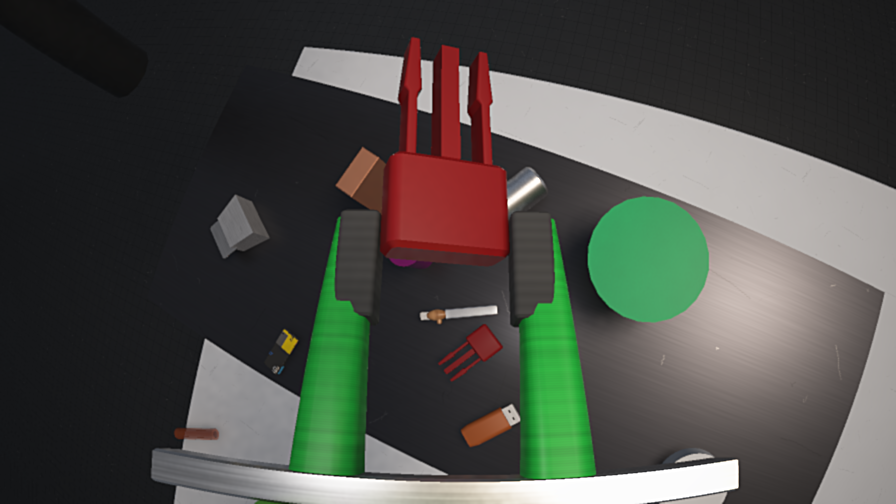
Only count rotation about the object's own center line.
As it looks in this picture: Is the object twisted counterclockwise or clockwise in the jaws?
clockwise

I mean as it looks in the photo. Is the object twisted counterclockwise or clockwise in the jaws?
clockwise

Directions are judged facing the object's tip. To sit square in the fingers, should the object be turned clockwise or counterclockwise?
clockwise

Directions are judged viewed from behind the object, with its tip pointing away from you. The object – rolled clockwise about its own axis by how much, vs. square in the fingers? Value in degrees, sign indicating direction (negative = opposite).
20

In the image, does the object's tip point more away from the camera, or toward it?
away
